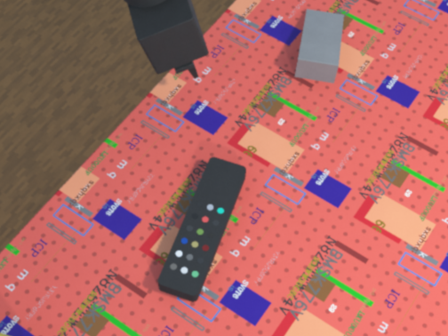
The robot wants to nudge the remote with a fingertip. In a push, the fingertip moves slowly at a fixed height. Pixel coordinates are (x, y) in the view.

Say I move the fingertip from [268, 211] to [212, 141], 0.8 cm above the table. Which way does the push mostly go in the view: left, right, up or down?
up

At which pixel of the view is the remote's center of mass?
[203, 226]

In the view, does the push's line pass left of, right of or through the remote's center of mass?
Right of it

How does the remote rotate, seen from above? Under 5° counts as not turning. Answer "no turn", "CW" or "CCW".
CCW
